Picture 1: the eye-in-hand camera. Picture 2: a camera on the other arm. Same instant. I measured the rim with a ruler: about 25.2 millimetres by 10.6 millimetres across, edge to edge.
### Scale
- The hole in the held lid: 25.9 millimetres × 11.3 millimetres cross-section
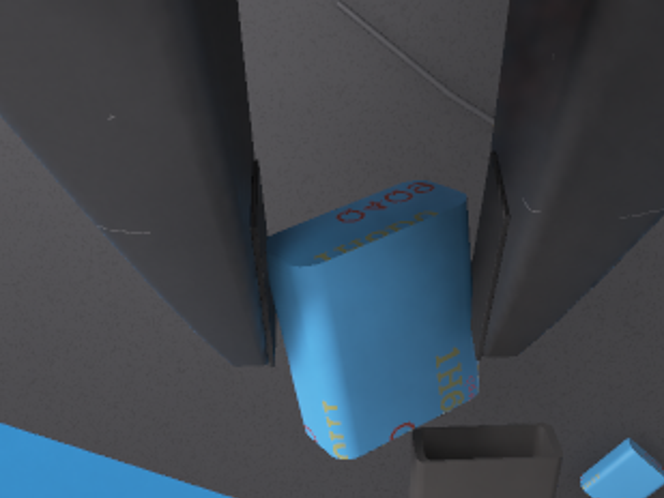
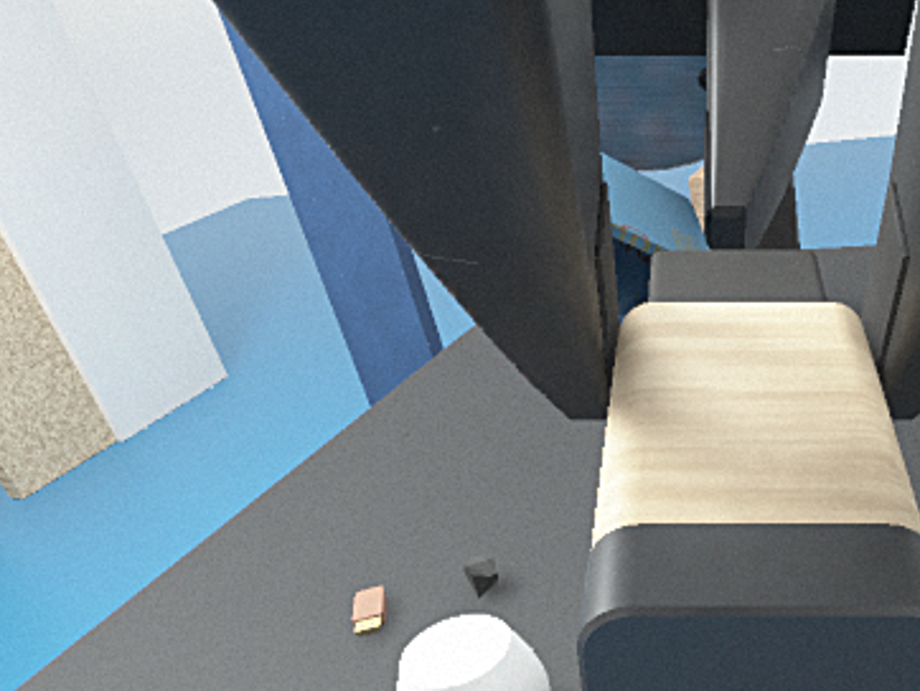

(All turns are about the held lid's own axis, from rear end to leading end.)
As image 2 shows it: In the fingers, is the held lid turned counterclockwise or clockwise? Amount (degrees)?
29.7° clockwise
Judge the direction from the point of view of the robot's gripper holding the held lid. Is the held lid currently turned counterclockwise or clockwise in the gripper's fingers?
Counterclockwise
